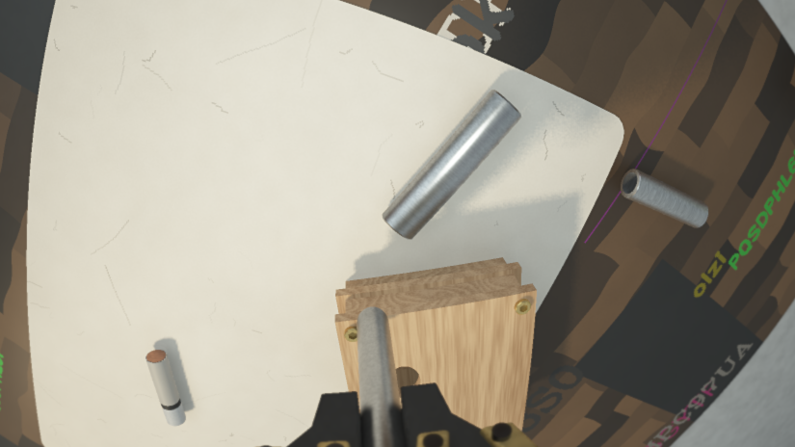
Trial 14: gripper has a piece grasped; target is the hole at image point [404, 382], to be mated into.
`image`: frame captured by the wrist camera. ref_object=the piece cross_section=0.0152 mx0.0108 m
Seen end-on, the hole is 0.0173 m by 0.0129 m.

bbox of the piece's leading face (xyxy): [358, 307, 386, 339]
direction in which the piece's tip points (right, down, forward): [0.01, -0.32, 0.95]
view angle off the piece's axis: 37°
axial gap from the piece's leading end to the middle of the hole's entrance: 6 mm
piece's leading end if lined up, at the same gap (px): (405, 392)
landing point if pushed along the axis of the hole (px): (371, 314)
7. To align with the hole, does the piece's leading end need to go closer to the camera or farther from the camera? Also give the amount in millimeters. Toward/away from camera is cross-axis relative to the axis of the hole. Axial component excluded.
35 mm farther
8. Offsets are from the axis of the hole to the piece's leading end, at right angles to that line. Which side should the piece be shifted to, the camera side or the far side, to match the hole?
The far side, 35 mm.
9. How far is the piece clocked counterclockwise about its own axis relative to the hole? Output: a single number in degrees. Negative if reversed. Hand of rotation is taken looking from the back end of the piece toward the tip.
-2
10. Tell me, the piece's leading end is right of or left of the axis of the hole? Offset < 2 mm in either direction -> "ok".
left
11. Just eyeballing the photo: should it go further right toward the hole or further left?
It should go further right.
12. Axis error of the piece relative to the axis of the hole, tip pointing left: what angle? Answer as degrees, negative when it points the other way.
0
